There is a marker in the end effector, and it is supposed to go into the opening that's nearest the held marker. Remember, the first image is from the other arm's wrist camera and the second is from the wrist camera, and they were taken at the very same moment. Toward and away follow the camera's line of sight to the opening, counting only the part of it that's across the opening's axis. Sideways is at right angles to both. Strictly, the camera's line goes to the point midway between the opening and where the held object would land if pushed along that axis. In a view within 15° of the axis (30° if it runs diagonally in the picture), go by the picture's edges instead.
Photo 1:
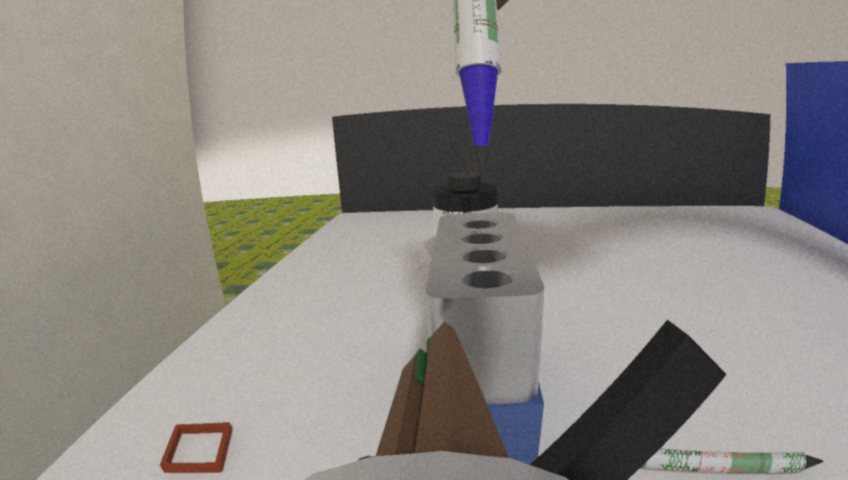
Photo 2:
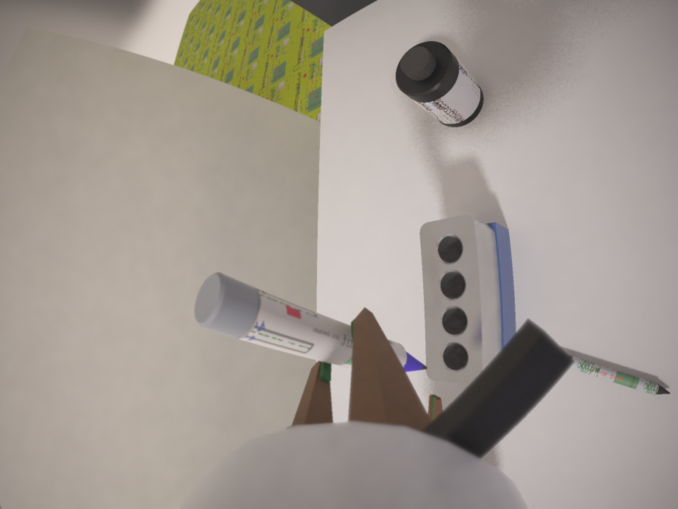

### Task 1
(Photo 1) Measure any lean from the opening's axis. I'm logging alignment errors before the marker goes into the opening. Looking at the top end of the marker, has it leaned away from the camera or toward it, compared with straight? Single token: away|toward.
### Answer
away

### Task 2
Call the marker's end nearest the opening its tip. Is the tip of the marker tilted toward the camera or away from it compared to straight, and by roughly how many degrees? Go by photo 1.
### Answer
Toward the camera, 18.3°

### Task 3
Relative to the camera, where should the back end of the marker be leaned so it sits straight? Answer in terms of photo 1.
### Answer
Toward the camera
